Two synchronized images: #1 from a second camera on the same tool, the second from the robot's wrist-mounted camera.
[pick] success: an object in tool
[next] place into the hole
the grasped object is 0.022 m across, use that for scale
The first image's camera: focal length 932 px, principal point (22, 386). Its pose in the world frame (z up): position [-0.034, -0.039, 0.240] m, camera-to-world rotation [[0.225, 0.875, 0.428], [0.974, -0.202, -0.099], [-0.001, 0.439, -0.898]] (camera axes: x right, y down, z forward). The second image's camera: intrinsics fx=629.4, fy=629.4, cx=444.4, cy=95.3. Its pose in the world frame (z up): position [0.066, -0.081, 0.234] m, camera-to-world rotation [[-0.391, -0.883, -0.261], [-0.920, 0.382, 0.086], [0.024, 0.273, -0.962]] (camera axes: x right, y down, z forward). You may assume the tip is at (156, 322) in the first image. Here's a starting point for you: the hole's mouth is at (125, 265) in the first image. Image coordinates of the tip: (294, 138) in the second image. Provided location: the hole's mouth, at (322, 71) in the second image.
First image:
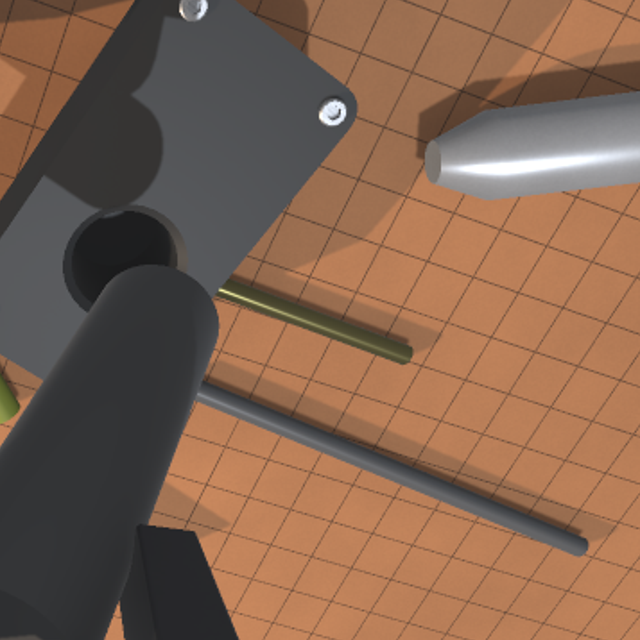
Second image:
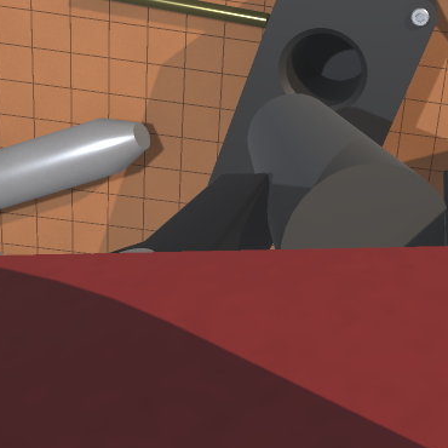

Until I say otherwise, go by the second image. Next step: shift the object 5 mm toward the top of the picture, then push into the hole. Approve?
No. Swing the object's tail end 19° left and 9° toward the bottom of the picture, pivoting on its tip. Then make that move, and push it straight in.
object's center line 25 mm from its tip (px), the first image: (119, 393)
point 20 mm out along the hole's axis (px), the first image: (134, 297)
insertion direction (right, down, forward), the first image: [0.00, -0.44, 0.90]
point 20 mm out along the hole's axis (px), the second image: (311, 88)
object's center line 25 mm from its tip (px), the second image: (308, 158)
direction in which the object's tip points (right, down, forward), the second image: [-0.34, -0.11, 0.93]
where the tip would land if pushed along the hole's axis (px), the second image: (324, 88)
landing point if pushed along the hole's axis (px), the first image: (129, 242)

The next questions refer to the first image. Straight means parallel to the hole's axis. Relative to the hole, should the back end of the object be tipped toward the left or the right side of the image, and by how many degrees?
Toward the right side, 21 degrees

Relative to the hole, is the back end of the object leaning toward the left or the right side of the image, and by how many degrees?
Toward the left side, 21 degrees

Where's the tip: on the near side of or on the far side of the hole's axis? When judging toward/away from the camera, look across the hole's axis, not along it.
near side
